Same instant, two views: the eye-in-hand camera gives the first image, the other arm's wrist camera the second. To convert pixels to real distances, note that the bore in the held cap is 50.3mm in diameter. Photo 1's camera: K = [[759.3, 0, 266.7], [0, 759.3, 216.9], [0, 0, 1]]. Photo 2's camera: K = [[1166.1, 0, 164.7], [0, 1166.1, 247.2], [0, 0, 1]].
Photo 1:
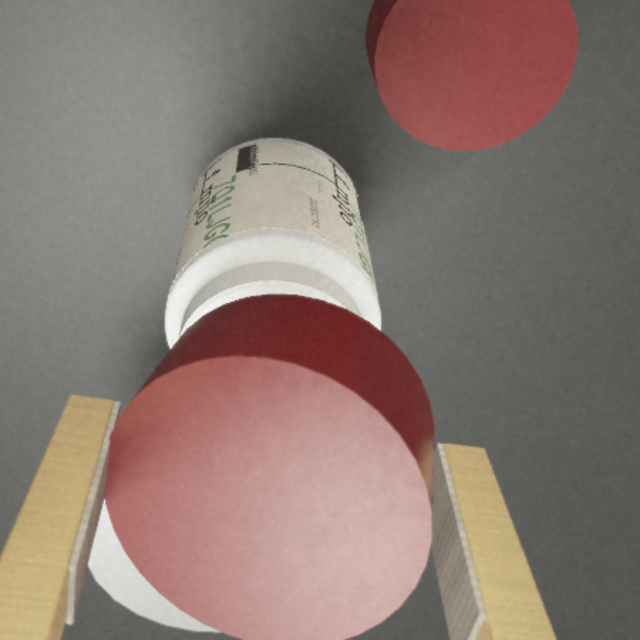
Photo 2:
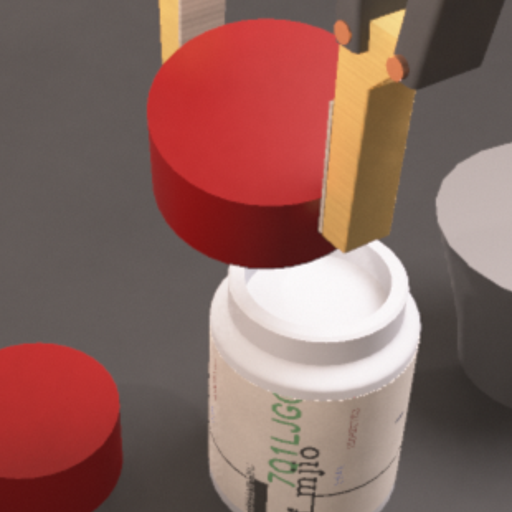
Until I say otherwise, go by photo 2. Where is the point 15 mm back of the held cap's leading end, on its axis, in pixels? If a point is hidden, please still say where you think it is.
[266, 136]

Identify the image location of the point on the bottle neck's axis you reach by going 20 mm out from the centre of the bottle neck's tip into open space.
[322, 218]

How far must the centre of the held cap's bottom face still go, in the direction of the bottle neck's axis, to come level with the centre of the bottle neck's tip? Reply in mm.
41 mm

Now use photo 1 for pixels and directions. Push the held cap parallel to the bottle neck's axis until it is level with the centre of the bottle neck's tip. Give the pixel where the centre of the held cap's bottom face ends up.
[288, 303]

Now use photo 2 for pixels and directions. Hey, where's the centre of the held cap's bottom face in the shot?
[264, 175]

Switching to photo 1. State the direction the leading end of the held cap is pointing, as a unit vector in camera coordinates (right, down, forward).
[0.22, -0.28, 0.93]

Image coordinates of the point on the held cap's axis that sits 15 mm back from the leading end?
[273, 470]

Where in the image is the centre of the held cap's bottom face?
[290, 424]

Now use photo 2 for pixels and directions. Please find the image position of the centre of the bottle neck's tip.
[317, 276]

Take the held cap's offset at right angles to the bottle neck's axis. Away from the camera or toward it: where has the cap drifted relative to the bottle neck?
Toward it

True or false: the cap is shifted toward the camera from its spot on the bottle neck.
True

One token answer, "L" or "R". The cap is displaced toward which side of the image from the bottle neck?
L

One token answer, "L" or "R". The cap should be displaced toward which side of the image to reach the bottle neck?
R

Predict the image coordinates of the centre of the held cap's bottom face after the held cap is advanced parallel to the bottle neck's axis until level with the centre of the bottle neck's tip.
[258, 299]

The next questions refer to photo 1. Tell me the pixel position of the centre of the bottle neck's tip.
[272, 363]

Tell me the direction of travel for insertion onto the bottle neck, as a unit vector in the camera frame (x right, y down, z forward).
[0.02, -0.48, 0.88]

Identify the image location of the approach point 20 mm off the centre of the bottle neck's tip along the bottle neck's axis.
[271, 420]

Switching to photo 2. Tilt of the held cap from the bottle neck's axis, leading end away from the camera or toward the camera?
Away

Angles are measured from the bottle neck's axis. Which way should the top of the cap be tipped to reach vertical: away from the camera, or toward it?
away
